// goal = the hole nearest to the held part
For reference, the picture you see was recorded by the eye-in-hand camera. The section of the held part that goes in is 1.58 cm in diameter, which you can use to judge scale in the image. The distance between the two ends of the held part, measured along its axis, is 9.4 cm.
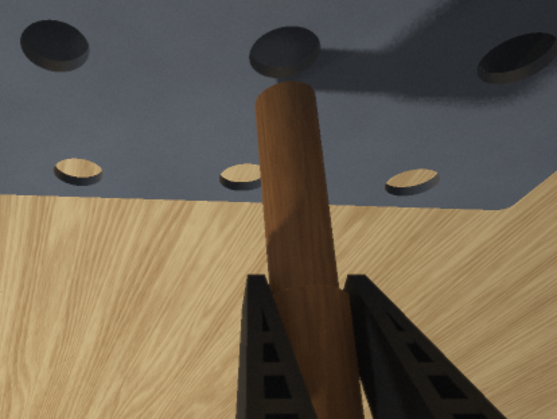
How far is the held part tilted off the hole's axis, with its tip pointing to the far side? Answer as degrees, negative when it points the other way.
0
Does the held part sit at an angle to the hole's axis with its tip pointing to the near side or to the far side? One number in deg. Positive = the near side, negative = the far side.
0
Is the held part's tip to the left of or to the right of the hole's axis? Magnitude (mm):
0 mm
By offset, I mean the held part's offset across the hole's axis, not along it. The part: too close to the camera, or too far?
Too far
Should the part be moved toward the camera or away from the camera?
toward the camera
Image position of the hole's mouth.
(284, 53)
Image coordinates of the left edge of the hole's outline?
(249, 59)
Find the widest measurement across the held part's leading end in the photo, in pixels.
62
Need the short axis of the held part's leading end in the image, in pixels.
38
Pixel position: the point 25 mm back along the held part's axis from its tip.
(293, 183)
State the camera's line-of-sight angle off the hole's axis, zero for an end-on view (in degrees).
48
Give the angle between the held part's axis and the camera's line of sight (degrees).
52
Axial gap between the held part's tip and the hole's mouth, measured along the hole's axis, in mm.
11 mm
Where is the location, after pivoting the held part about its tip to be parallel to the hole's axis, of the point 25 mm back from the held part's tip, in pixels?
(288, 184)
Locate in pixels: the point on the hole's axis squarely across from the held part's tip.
(286, 87)
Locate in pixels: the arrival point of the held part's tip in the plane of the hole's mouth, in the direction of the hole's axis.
(283, 68)
